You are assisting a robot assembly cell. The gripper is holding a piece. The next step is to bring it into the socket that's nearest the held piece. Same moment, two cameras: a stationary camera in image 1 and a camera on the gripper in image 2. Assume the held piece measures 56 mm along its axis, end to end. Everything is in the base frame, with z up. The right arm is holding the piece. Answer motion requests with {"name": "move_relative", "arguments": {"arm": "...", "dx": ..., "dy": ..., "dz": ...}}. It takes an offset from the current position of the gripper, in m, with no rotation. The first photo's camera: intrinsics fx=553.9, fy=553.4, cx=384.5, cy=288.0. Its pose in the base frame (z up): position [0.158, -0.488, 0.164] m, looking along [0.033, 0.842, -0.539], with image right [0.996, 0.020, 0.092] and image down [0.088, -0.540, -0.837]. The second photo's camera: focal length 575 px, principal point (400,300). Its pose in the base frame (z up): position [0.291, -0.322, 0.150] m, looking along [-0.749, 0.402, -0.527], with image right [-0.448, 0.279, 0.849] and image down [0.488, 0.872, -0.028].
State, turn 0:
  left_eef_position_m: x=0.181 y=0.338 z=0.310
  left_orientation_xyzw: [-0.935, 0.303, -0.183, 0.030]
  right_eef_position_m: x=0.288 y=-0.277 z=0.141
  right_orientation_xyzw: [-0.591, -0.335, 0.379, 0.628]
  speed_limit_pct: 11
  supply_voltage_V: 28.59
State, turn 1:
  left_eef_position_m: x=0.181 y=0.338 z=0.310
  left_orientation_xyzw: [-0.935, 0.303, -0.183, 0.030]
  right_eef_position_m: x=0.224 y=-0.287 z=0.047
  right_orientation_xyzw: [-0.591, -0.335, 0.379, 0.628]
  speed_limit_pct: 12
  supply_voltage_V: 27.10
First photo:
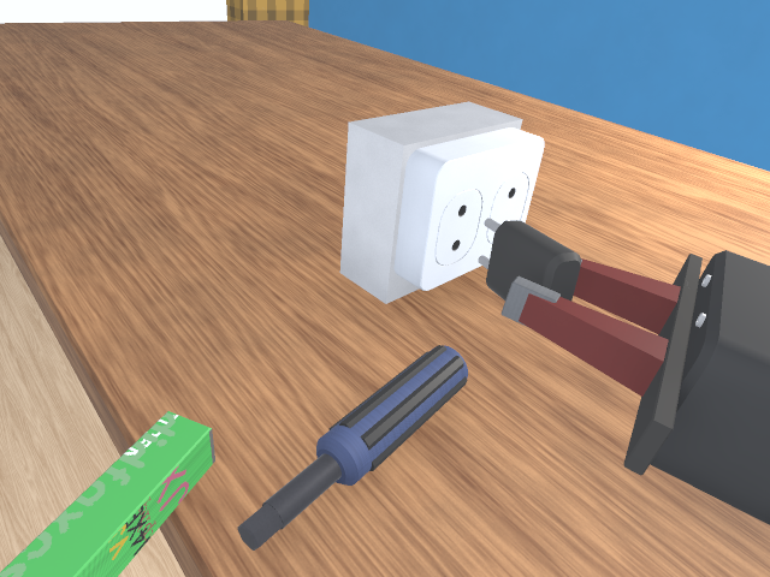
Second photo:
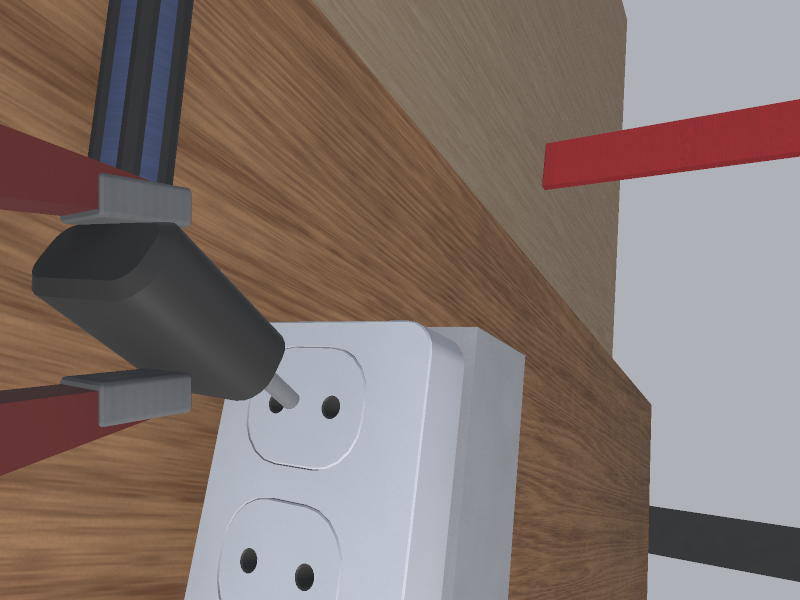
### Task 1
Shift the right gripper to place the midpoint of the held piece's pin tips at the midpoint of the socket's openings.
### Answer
{"name": "move_relative", "arguments": {"arm": "right", "dx": -0.011, "dy": 0.011, "dz": 0.000}}

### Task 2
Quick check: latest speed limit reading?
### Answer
12%

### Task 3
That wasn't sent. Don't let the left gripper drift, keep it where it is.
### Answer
{"name": "move_relative", "arguments": {"arm": "left", "dx": 0.000, "dy": 0.000, "dz": 0.000}}
